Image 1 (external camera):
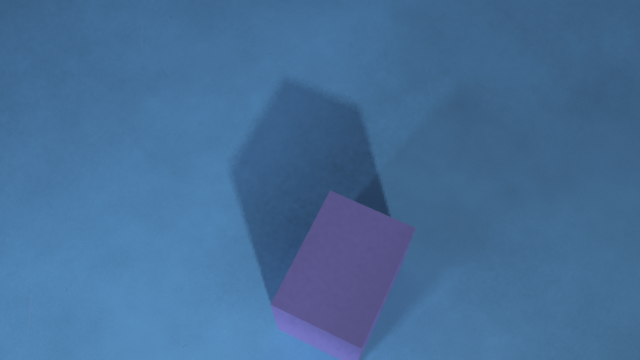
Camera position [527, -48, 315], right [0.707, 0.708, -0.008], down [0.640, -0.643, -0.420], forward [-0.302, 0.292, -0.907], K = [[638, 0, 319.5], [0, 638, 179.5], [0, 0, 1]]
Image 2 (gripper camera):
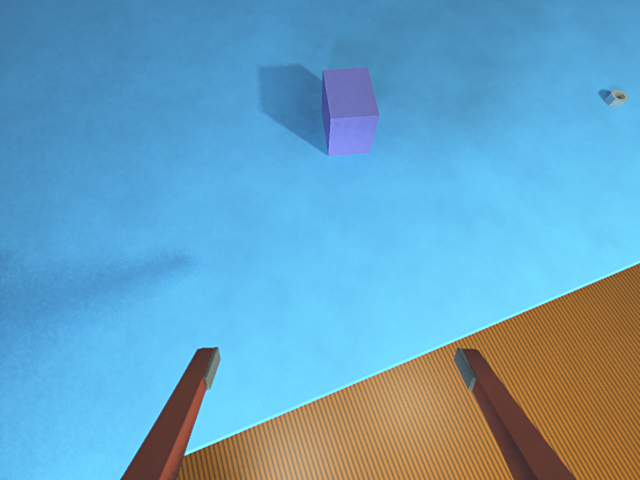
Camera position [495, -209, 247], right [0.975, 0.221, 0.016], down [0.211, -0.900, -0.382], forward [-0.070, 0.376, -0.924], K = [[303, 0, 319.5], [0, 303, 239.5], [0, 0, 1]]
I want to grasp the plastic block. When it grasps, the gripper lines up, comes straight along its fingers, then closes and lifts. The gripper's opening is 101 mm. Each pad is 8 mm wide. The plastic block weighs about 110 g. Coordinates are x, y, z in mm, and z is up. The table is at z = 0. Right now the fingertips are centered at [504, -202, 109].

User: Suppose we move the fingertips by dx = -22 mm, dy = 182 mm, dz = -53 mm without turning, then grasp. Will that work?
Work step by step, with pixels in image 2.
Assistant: Open fingertips: [289, 117] and [412, 118]
Their height above the table: 56 mm
Way in: clear.
Between the pads: nothing. They close 9 mm short of it.
Answer: No
